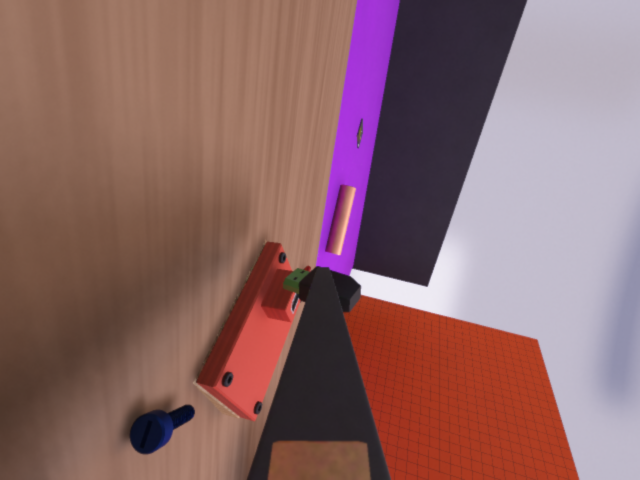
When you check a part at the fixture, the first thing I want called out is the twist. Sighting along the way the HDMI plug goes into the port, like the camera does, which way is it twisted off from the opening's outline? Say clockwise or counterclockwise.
clockwise
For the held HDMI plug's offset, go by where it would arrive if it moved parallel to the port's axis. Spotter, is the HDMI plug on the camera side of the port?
Yes
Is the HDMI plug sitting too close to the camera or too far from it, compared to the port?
Too close
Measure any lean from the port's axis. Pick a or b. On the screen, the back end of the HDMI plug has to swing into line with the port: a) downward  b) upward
b
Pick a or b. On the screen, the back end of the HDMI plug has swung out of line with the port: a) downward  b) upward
a
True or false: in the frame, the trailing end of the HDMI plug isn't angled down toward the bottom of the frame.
False
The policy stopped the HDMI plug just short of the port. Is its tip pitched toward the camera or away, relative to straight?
Its tip is pitched away from the camera.
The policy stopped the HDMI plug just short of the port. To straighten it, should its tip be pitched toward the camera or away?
Its tip should be pitched toward the camera.
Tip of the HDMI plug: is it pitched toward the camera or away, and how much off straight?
Away, 6°
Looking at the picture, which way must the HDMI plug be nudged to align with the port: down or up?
Down
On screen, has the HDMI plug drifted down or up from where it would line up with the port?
Up
